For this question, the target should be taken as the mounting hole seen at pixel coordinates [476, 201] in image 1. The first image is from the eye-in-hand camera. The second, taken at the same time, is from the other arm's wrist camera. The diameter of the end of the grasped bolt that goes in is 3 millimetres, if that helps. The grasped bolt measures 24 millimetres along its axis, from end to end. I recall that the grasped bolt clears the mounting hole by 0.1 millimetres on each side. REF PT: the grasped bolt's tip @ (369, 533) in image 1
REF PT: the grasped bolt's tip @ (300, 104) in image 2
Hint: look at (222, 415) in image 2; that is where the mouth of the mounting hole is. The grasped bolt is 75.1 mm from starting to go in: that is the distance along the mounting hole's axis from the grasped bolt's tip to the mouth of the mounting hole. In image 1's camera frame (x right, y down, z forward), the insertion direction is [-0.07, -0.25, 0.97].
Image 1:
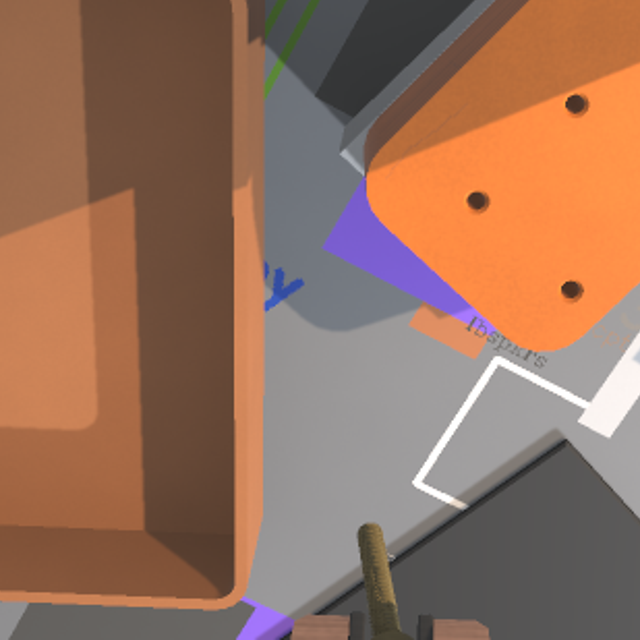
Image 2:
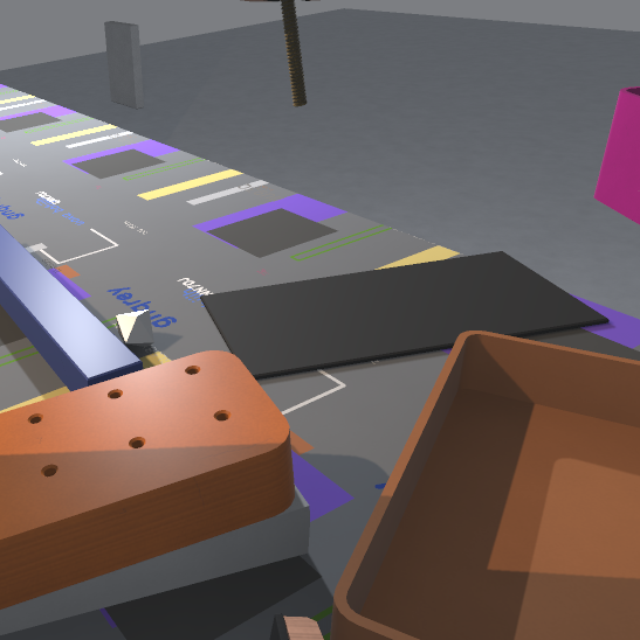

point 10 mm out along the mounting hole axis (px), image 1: (482, 219)
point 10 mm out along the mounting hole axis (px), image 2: (217, 384)
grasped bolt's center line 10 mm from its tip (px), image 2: (294, 55)
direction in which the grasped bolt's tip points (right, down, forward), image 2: [0.23, 0.85, 0.46]
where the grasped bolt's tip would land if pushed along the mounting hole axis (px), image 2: (317, 391)
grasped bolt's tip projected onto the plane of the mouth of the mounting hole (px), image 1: (359, 295)
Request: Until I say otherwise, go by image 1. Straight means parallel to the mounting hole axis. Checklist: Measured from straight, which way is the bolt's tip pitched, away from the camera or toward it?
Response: The tip is pitched 1.8° toward the camera.
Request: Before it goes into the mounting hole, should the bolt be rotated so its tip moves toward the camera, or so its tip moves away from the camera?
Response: It should be rotated so its tip moves away from the camera.
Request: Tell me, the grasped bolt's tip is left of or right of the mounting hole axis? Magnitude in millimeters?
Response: 22 mm left
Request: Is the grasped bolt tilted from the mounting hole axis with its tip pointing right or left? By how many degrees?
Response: 3.8° left
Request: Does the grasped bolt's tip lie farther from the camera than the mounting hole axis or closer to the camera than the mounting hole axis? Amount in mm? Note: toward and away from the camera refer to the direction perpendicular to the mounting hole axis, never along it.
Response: 13 mm farther
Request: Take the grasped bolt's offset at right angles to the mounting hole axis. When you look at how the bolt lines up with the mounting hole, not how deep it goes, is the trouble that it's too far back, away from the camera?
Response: Yes
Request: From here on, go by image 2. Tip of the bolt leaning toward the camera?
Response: Yes
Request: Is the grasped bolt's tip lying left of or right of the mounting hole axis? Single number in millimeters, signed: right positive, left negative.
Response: 25
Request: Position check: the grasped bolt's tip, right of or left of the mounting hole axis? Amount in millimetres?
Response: 25 mm right
